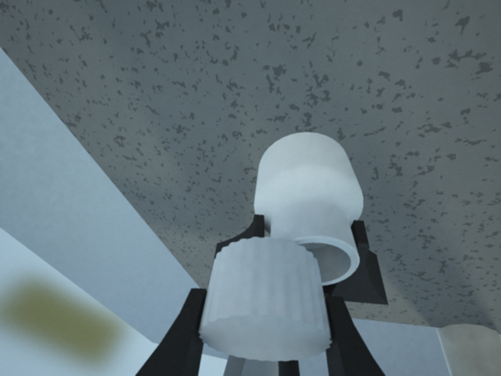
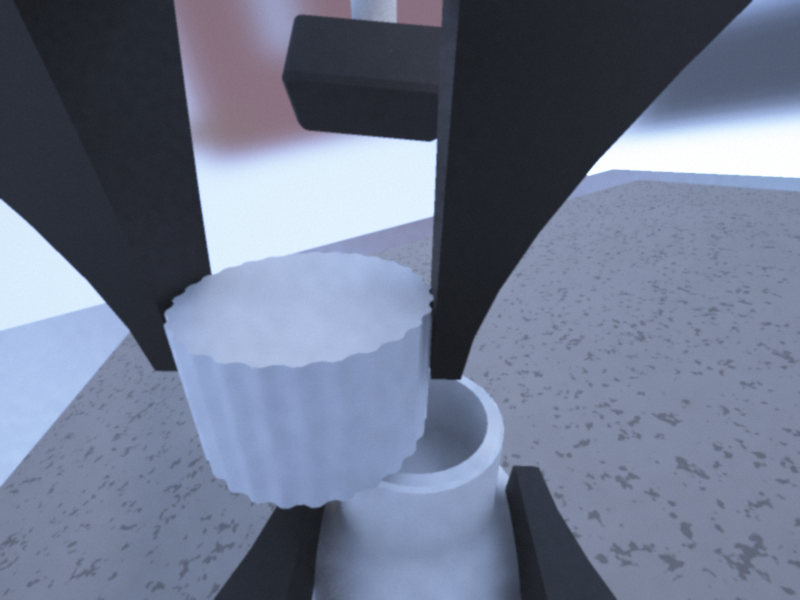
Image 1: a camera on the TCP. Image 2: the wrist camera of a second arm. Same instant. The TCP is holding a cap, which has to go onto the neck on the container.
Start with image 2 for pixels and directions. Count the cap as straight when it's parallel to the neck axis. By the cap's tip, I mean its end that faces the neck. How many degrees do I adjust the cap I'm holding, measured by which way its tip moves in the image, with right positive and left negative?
2°
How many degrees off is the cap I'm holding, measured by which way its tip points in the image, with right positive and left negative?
-2°
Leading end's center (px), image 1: (265, 269)
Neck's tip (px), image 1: (313, 264)
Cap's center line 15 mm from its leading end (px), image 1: (264, 312)
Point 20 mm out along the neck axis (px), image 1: (320, 325)
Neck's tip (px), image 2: (416, 413)
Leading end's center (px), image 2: (321, 409)
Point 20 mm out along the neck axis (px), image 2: (416, 318)
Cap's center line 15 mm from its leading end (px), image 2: (313, 337)
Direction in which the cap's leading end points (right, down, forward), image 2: [-0.02, 0.89, 0.45]
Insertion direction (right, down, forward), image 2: [0.02, 0.89, 0.45]
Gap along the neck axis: 2 mm
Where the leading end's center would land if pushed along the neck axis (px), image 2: (322, 419)
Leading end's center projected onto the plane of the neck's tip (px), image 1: (265, 263)
